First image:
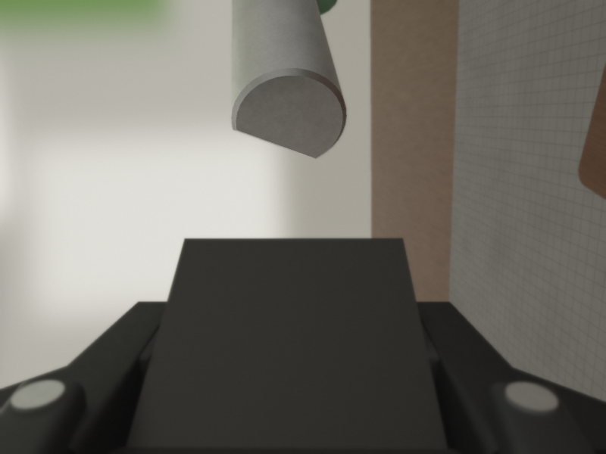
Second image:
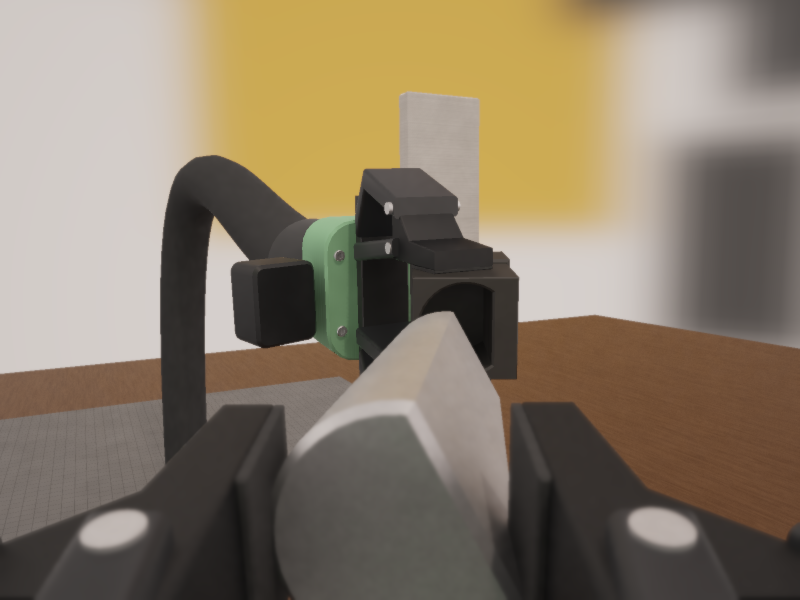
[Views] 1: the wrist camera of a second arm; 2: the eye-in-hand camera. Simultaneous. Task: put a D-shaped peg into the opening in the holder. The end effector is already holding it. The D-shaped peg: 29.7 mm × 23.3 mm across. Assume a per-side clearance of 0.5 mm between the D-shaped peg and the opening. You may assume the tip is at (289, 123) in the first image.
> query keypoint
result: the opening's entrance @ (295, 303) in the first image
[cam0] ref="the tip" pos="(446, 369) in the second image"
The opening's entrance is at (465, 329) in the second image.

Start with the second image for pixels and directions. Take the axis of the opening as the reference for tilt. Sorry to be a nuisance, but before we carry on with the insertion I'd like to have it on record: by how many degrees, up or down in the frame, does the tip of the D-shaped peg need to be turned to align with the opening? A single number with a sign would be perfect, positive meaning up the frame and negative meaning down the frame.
+6°
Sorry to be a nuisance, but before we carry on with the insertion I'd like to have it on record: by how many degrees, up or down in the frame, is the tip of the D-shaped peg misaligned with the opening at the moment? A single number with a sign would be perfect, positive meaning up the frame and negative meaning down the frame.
-6°
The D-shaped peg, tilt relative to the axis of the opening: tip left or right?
right
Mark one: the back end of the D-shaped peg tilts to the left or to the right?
left
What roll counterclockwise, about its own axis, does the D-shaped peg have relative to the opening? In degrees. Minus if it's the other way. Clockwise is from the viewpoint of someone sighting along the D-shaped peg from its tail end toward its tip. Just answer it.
28
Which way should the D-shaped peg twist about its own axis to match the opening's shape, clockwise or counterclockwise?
clockwise
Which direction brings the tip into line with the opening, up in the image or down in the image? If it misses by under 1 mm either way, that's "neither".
down
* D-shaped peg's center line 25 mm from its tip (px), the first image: (283, 73)
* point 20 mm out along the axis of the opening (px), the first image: (297, 230)
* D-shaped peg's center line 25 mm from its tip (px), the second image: (440, 392)
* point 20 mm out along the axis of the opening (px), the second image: (469, 345)
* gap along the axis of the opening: 51.3 mm
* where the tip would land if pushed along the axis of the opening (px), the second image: (441, 322)
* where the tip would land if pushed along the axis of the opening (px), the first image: (281, 275)
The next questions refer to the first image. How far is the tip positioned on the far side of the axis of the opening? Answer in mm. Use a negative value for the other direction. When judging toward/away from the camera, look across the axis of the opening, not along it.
-7.8
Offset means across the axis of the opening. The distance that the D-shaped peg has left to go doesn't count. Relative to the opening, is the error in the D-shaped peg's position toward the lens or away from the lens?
Toward the lens
